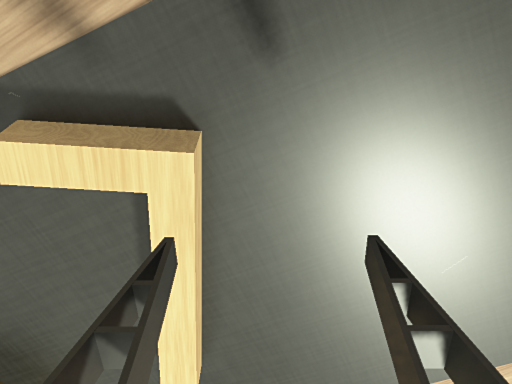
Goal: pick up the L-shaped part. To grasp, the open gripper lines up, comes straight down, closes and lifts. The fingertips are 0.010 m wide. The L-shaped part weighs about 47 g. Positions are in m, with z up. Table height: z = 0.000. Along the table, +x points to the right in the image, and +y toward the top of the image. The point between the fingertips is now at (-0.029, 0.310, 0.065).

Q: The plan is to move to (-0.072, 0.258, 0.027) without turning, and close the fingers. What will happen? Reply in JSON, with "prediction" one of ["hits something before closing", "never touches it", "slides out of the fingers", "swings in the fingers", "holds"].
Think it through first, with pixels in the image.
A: Open fingertips: (103, 293) and (234, 292)
Their height above the table: 0.027 m
Way in: clear.
Between the pads: nothing. They close 0.006 m short of it.
Answer: {"prediction": "never touches it"}
